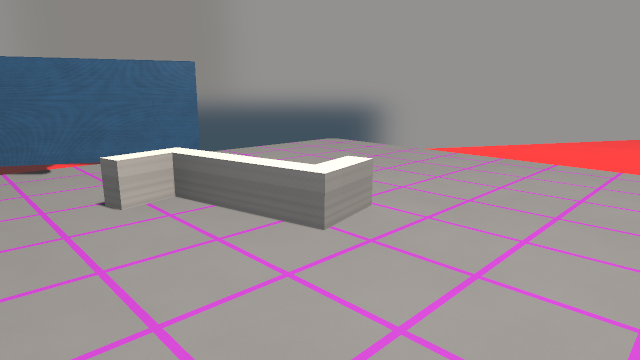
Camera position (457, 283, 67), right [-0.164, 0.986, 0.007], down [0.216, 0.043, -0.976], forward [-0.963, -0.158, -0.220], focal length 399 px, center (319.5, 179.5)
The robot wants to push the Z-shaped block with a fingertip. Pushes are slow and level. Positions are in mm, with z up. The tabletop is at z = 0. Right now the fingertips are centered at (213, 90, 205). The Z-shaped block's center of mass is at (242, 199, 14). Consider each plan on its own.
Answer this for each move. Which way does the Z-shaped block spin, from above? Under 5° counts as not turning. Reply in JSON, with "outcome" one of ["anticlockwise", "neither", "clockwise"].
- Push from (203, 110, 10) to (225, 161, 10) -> {"outcome": "neither"}
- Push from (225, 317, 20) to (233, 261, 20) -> {"outcome": "neither"}
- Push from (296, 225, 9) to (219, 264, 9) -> {"outcome": "anticlockwise"}
